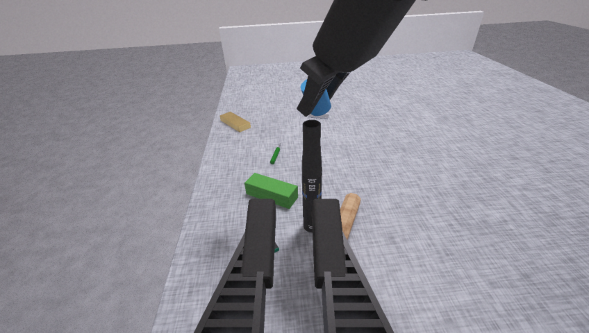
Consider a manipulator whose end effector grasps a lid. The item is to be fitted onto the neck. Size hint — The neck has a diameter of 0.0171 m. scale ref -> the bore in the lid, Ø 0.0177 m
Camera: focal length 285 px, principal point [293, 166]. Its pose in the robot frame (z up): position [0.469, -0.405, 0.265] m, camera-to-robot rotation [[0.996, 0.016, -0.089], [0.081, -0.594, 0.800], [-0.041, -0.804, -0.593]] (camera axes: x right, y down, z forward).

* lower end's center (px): [320, 108]
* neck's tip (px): [311, 123]
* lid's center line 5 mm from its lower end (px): [319, 104]
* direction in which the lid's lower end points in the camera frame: [0.33, 0.62, 0.71]
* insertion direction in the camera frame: [0.04, 0.80, 0.59]
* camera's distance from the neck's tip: 26.7 cm
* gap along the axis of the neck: 9.3 mm
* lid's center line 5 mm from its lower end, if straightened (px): [320, 103]
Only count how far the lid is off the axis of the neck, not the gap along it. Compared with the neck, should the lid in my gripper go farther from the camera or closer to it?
It should go closer to the camera.
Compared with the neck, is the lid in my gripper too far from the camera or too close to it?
It's too far from the camera.
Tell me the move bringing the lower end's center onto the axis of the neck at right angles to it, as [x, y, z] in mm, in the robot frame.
[-7.9, -12.6, 0.0]
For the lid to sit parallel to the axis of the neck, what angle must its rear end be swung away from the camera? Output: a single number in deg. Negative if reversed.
+14
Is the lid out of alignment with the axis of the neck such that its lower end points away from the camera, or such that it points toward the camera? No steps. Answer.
away
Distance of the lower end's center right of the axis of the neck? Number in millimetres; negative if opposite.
+8.1
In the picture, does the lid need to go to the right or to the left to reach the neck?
It needs to go to the left.
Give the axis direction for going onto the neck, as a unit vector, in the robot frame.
[0.00, 0.00, -1.00]
